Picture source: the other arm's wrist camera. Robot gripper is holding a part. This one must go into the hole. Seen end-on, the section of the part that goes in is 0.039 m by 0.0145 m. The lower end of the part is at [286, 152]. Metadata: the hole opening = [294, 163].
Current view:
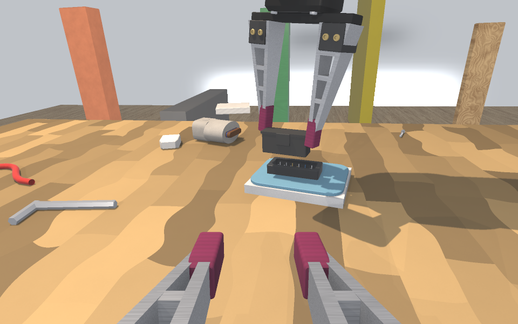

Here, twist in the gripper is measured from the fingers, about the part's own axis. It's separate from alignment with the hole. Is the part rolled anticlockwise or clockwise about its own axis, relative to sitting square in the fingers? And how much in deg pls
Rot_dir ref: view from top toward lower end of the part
18° anticlockwise
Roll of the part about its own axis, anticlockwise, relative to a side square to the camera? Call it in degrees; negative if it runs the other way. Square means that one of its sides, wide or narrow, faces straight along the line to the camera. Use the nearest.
-20
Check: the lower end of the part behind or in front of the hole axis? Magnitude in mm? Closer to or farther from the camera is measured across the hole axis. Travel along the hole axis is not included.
Hard to tell from this view: somewhere between 19.0 mm in front and 8.0 mm in front. I'd look again from closer, or from another side.
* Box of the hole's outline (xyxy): [271, 158, 318, 169]
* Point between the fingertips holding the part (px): [286, 137]
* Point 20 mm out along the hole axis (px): [295, 142]
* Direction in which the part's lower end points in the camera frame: [0.03, 0.93, 0.37]
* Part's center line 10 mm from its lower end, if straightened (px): [286, 140]
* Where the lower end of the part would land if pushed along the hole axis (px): [285, 168]
